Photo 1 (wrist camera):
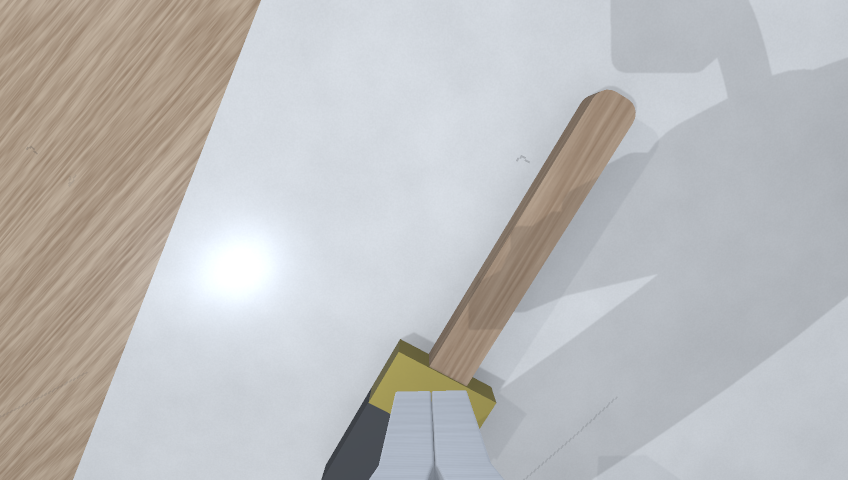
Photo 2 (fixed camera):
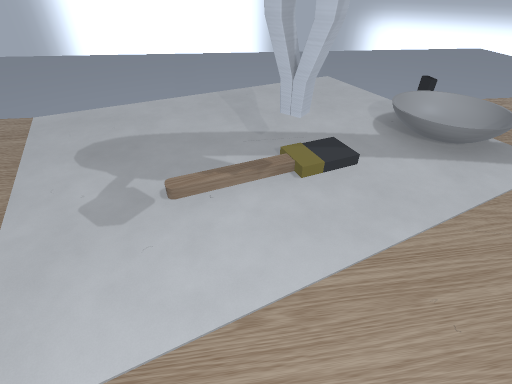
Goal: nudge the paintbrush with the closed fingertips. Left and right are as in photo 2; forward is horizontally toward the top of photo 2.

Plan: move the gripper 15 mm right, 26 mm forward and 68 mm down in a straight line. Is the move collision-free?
No
